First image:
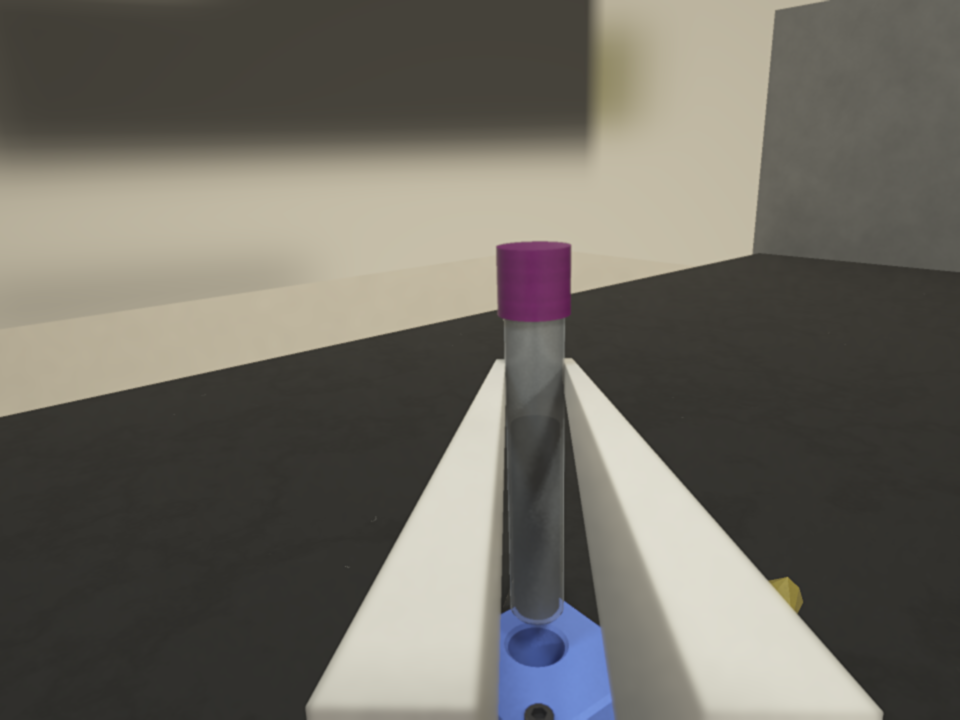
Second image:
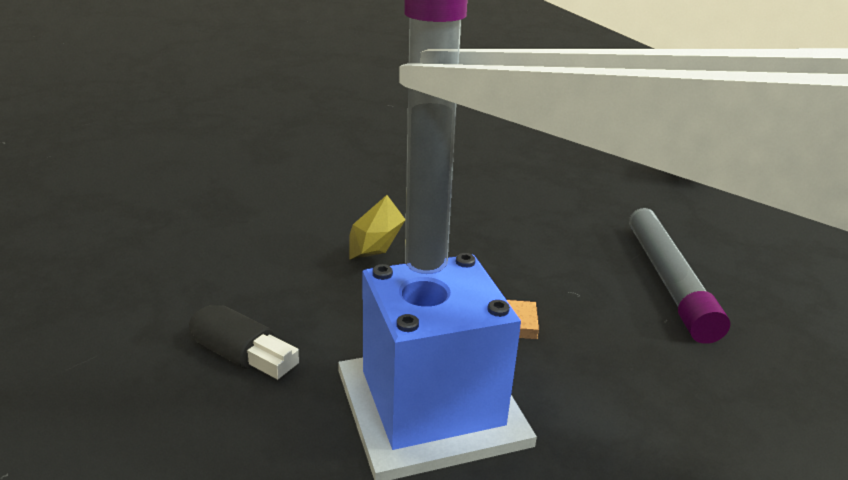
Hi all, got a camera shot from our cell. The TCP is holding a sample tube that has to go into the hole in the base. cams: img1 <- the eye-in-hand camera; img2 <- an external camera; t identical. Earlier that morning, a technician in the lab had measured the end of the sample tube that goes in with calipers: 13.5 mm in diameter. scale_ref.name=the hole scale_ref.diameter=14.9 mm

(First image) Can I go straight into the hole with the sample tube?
Yes. It's lined up and straight, so slide it straight in.
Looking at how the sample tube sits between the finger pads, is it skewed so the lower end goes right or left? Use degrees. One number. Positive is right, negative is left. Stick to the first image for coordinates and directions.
0
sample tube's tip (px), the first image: (537, 609)
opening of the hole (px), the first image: (536, 643)
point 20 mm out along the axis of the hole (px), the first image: (536, 577)
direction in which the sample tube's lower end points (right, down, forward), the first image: [0.03, 0.96, 0.29]
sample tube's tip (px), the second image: (426, 263)
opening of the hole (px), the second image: (424, 291)
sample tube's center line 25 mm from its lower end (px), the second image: (428, 193)
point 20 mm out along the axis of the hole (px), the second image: (427, 238)
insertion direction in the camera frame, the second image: [-0.04, 0.86, 0.51]
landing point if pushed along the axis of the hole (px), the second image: (424, 290)
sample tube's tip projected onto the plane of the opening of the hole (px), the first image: (537, 643)
